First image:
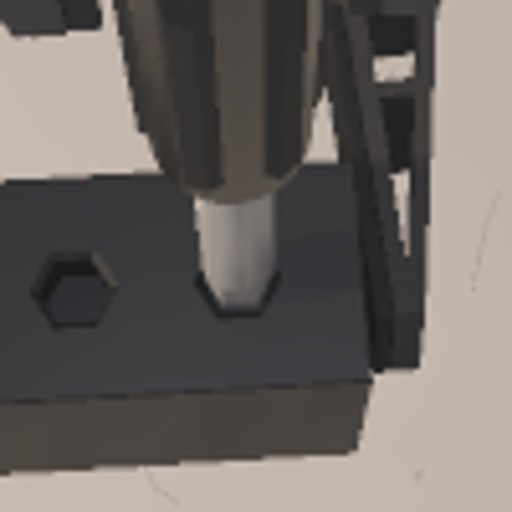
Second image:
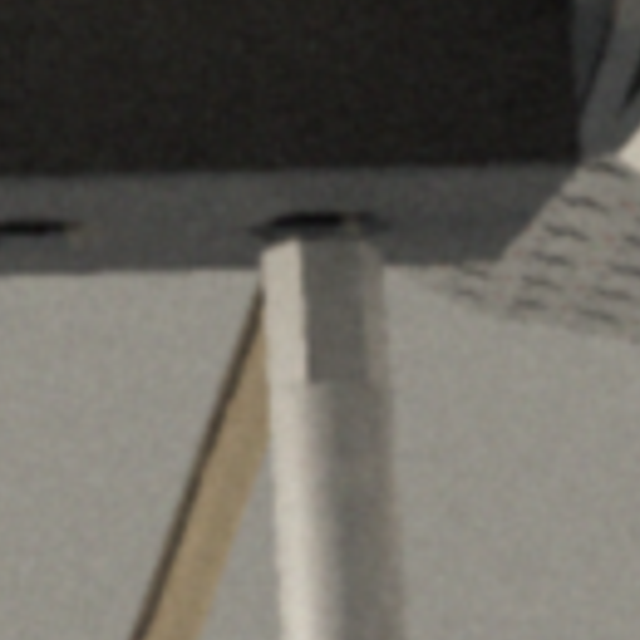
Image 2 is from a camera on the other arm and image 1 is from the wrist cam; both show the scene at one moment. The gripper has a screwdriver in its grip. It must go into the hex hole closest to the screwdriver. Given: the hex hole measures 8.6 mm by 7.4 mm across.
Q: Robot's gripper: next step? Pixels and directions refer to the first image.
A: It's lined up and straight, so push it straight in.
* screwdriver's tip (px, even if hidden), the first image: [238, 276]
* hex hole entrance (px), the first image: [237, 279]
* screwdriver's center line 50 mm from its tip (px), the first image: [232, 163]
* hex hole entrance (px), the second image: [319, 228]
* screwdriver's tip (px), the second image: [322, 244]
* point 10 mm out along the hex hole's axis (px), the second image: [328, 375]
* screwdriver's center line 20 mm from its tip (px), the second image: [340, 545]
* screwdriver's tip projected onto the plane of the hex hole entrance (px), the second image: [321, 228]
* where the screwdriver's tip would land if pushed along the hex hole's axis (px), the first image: [238, 278]
